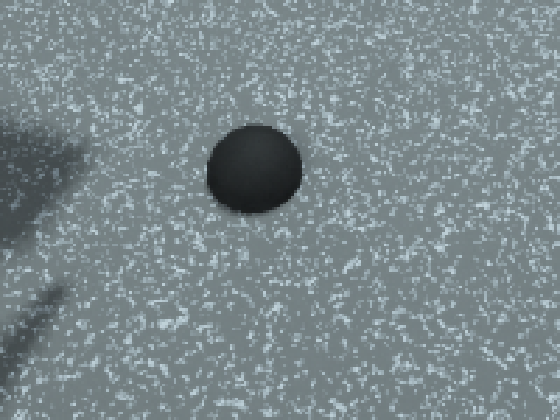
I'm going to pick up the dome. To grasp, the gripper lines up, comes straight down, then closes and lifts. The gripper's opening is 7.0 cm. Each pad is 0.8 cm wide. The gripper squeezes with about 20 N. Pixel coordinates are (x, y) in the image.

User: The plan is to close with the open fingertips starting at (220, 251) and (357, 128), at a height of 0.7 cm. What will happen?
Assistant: A finger catches its edge, and pushes it aside.
